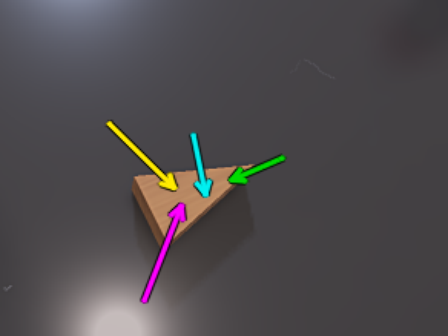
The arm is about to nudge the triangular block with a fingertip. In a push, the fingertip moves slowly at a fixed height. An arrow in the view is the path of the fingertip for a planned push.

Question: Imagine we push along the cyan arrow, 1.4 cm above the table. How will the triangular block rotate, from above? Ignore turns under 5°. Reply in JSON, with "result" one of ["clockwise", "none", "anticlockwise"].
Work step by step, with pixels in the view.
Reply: The push goes from [193, 135] to [205, 194].
In the view, it goes mostly down.
The center of mass is at [182, 200].
The push's line passes right of the center of mass.
Pushing down, right of the center of mass, turns it clockwise.
Answer: {"result": "clockwise"}
